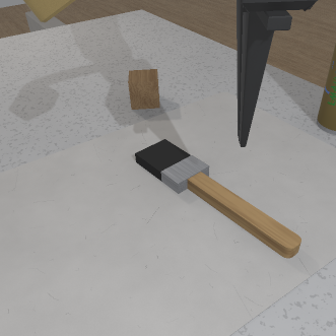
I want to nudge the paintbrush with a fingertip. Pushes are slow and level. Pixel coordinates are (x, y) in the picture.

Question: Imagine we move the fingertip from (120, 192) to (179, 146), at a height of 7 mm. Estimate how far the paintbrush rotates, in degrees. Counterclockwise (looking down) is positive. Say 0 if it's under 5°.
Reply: -27
